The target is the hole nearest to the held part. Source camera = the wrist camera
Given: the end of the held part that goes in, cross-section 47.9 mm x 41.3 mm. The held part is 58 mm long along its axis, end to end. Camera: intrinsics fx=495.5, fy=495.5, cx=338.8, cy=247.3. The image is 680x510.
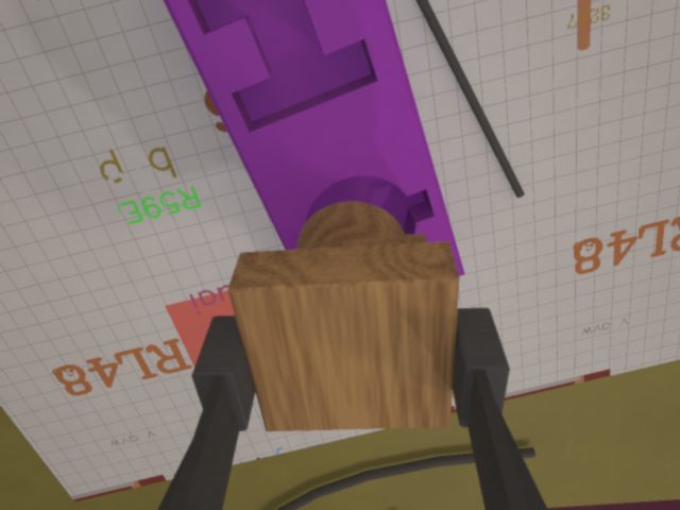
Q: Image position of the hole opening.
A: (360, 229)
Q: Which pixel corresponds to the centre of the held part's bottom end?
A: (351, 249)
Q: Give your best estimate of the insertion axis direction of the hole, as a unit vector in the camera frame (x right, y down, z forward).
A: [-0.09, -0.46, 0.88]
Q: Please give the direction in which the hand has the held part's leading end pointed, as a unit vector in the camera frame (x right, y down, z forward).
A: [0.03, -0.56, 0.83]
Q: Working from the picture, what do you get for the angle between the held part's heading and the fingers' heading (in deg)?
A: 0 deg
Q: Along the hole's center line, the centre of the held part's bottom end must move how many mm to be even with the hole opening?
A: 4 mm
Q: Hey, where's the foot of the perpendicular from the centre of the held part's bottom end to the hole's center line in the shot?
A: (362, 233)
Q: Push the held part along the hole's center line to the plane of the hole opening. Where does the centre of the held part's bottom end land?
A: (350, 245)
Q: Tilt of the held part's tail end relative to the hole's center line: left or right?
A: Left
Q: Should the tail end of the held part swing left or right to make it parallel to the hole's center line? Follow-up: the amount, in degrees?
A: Right, 8 deg
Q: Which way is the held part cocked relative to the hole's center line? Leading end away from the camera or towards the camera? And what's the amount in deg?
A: Towards, 4 deg
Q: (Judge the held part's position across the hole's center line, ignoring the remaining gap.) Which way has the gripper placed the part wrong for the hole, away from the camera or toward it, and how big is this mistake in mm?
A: Away from the camera, 6 mm.
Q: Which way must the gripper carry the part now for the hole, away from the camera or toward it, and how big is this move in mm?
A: Toward the camera, 6 mm.
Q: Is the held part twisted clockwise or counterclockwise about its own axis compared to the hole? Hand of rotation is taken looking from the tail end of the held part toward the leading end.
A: Clockwise
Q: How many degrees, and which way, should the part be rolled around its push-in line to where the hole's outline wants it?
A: 15° counterclockwise.
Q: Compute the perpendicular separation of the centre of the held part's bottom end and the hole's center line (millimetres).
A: 8 mm
